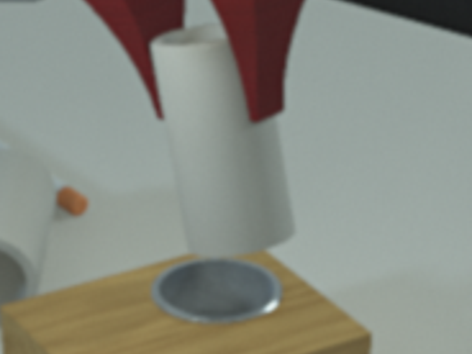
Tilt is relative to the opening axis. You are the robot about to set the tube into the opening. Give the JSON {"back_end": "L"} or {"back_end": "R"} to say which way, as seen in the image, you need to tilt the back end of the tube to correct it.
{"back_end": "R"}
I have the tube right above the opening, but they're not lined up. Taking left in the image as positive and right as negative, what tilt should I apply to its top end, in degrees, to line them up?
-10°
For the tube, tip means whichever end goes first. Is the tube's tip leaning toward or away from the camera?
It's leaning toward the camera.
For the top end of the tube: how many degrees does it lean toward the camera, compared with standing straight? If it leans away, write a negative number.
-12°
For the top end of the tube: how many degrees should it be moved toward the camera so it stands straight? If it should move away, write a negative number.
+12°
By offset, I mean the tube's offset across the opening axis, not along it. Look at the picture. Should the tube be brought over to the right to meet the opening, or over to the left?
left
